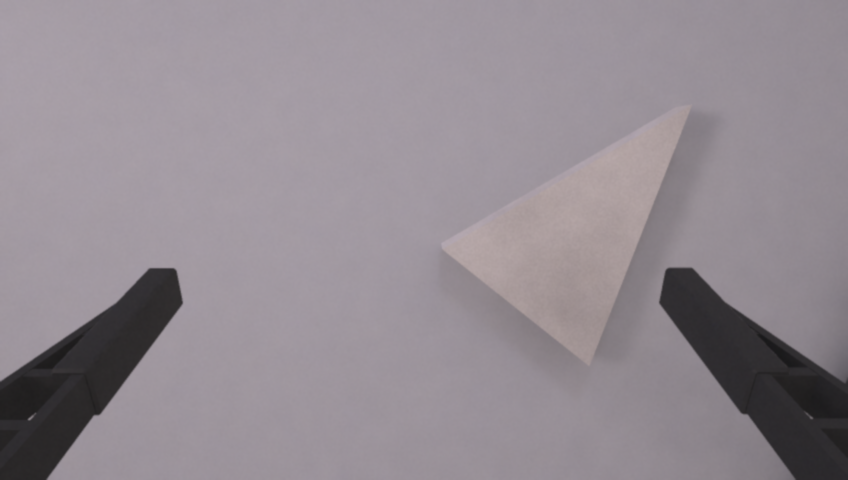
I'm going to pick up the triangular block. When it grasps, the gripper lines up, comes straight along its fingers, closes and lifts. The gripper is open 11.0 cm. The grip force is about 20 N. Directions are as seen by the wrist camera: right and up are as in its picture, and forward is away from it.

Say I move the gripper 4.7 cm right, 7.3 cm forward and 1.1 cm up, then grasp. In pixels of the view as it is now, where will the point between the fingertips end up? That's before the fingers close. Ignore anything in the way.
[552, 239]

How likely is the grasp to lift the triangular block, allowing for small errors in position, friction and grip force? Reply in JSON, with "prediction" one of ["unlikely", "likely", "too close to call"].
{"prediction": "likely"}

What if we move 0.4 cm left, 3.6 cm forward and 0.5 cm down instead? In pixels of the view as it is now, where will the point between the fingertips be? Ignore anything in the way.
[407, 294]

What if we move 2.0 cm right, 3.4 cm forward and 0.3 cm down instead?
[490, 286]
